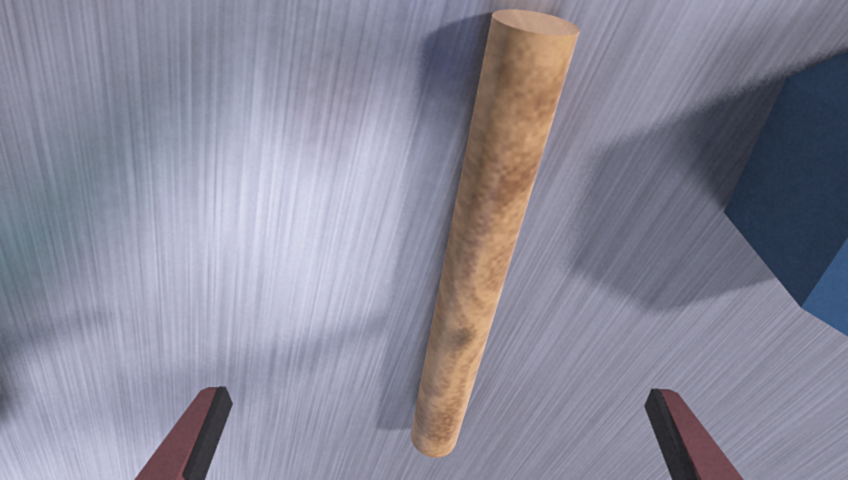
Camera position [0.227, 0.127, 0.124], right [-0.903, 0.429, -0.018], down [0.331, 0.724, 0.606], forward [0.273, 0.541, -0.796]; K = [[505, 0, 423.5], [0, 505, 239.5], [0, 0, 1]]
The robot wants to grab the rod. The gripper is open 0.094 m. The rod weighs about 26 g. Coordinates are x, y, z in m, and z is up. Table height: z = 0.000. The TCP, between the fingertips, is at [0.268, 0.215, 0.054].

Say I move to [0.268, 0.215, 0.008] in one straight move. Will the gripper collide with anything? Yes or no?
No

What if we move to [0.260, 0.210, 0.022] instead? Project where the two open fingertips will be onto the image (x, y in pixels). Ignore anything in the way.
[278, 275] and [629, 275]

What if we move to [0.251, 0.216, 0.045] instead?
[302, 348] and [709, 349]

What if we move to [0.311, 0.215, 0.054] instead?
[91, 437] and [466, 439]

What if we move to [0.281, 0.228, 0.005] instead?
[272, 299] and [562, 299]
